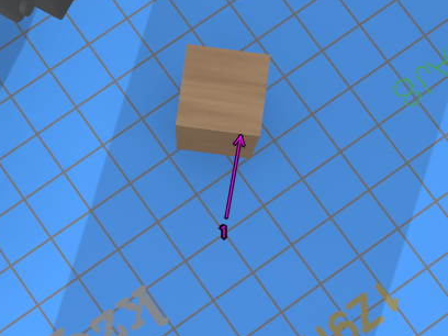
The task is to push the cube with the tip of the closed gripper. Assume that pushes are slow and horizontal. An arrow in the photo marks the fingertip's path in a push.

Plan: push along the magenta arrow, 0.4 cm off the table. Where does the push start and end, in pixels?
From [226, 217] to [240, 136]

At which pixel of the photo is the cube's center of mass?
[220, 104]

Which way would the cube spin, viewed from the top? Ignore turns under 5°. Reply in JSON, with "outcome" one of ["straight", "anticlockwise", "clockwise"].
{"outcome": "anticlockwise"}
